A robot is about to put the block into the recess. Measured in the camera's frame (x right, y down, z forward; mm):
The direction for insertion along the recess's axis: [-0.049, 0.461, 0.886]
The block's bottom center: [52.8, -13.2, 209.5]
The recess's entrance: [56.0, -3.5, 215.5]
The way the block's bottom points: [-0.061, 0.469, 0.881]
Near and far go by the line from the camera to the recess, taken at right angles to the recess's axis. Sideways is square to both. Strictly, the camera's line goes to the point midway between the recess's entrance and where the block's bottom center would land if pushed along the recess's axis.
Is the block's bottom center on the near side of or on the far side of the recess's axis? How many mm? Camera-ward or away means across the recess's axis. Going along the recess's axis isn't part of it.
far side, 3.1 mm
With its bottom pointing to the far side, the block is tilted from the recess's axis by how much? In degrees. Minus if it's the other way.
-0.8
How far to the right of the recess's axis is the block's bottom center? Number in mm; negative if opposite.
-6.2
